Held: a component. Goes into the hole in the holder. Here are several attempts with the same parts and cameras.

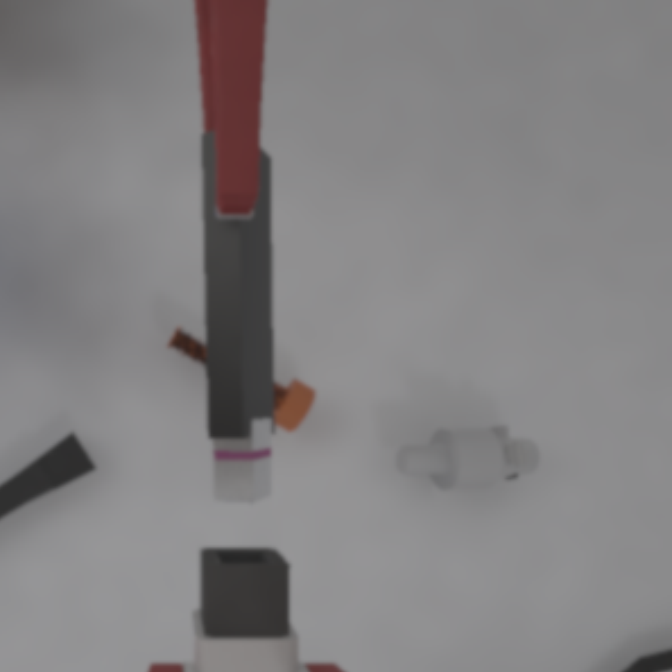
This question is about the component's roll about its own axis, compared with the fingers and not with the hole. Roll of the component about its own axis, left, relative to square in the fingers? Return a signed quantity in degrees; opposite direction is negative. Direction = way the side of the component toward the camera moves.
27
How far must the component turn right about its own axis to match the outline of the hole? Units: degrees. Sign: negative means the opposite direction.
27
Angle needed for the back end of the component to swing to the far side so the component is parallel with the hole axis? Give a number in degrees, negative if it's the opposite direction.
2
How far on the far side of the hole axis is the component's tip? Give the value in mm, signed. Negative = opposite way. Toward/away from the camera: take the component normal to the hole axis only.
0
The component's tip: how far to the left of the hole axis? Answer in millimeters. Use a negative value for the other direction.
0

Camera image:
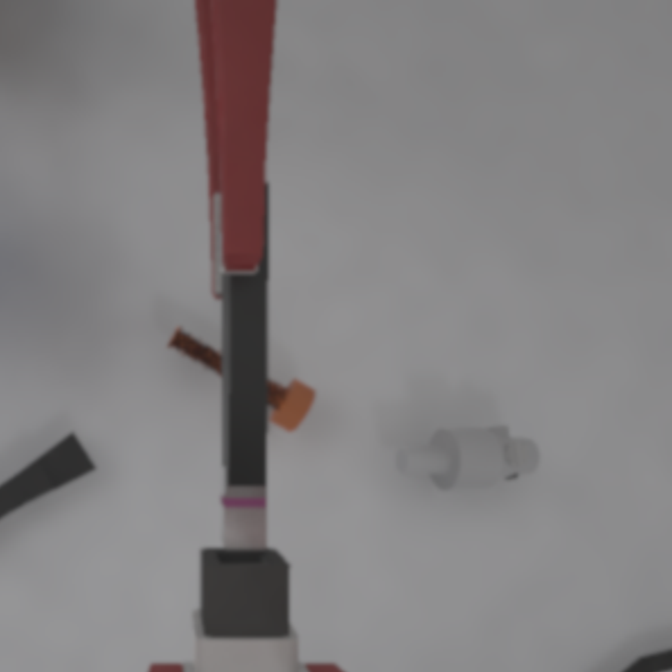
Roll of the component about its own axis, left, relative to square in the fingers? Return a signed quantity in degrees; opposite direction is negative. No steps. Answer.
0
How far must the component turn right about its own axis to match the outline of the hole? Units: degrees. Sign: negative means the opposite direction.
0
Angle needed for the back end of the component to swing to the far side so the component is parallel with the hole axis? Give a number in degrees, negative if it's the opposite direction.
0
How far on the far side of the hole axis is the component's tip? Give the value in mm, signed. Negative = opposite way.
0
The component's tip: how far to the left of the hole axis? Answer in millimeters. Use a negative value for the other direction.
0

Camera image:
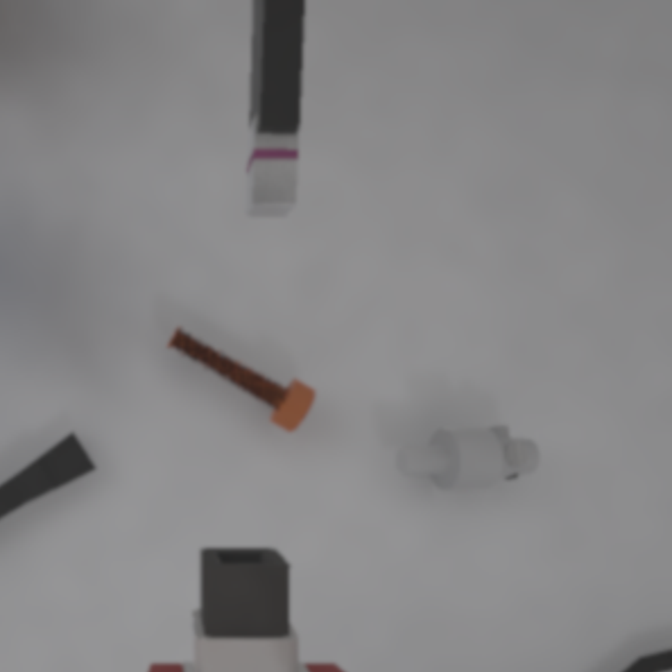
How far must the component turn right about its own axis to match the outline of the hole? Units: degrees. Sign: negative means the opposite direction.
0
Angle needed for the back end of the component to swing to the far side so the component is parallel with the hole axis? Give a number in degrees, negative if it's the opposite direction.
6
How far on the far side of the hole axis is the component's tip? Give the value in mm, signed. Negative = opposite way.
-1
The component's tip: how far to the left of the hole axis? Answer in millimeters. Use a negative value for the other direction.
-4

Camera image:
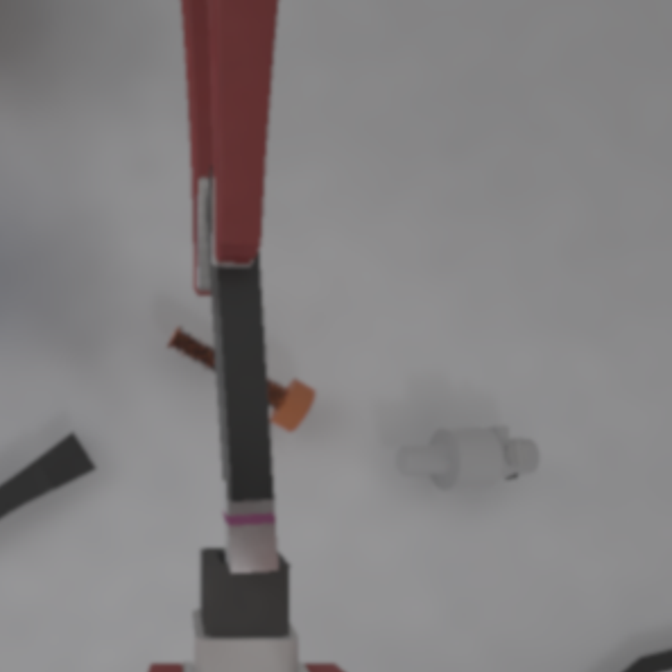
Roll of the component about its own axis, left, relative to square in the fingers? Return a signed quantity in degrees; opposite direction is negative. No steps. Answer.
4
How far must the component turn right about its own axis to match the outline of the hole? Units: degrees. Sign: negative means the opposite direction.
0
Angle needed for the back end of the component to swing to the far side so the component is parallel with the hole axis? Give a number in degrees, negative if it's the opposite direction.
-1
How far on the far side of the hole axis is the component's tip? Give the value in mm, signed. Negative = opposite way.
-13
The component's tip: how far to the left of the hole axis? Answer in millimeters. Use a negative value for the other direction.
-2

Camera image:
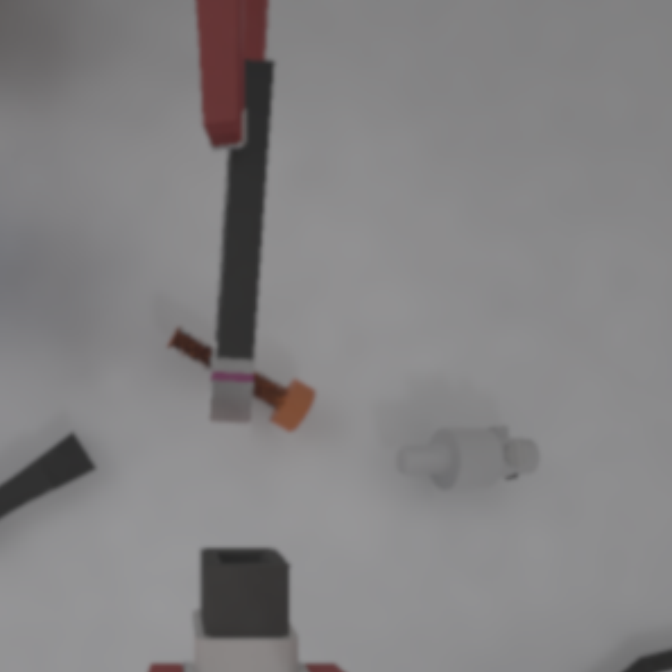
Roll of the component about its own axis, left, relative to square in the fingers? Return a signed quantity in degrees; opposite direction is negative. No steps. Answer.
-13
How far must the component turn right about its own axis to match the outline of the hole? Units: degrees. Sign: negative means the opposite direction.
1
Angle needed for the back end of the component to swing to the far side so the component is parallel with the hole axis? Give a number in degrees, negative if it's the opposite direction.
0
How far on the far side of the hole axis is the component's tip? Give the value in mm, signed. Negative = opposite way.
4
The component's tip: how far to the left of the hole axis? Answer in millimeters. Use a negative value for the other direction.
3

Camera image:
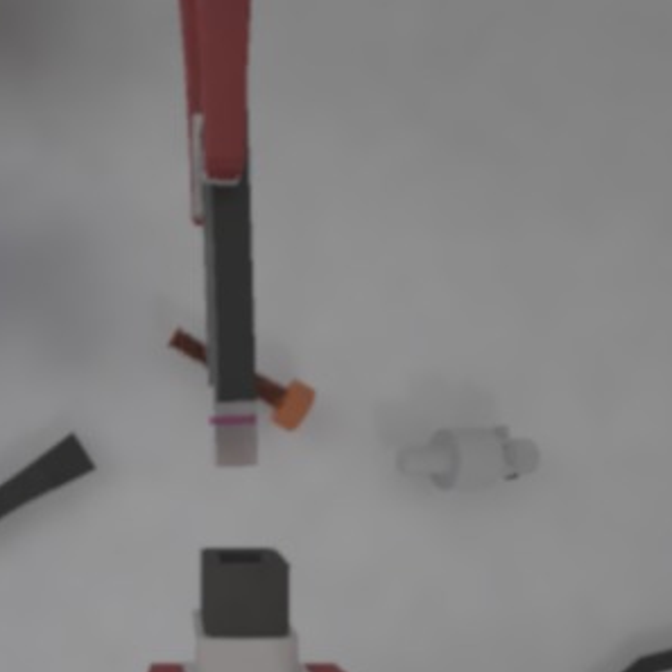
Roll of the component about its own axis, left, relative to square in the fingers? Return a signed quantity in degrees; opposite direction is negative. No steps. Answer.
0
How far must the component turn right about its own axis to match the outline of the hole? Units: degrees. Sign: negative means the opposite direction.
-2
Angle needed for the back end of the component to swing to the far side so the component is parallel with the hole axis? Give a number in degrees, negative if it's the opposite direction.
1
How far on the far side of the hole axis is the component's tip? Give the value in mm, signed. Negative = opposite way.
0
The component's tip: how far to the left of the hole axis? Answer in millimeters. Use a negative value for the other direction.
2

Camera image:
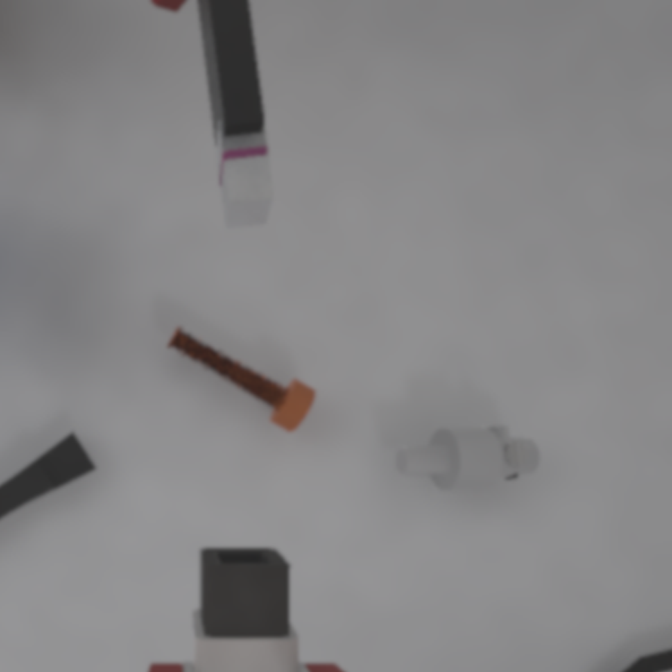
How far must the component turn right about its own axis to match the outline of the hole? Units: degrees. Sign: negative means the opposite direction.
1
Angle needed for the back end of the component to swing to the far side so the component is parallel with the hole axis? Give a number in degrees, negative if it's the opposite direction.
-8
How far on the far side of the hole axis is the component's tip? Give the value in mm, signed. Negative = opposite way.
-5
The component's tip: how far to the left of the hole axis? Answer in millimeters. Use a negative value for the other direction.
-1

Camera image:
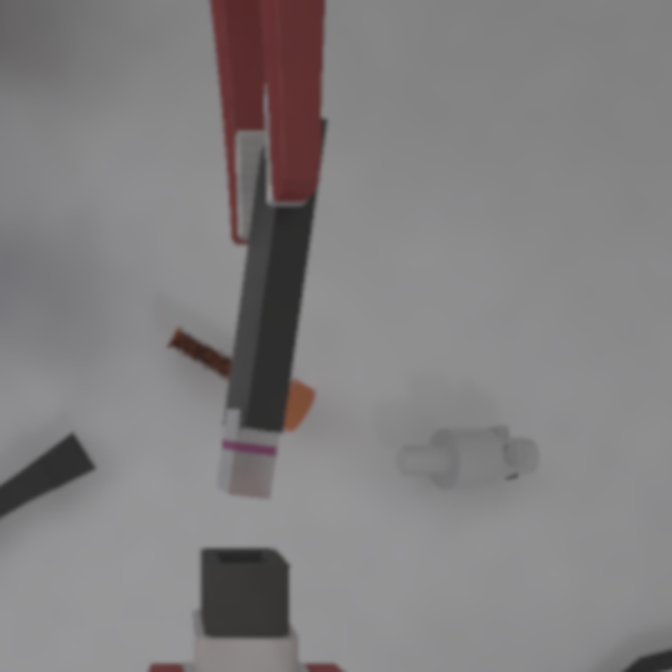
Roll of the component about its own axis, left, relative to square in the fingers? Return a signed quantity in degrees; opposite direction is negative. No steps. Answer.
0
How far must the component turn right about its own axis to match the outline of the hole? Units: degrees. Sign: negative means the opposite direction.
-8
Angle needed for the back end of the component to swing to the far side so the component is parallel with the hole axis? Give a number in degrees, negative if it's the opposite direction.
-1
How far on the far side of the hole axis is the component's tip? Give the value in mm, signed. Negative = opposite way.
-4
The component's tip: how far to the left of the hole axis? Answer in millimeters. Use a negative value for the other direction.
0
